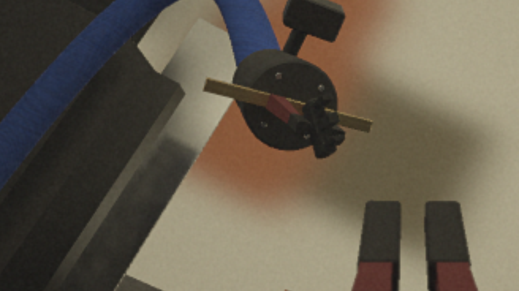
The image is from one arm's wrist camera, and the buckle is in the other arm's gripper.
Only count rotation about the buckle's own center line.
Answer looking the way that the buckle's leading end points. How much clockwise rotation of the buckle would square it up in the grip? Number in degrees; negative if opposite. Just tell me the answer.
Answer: -25.0
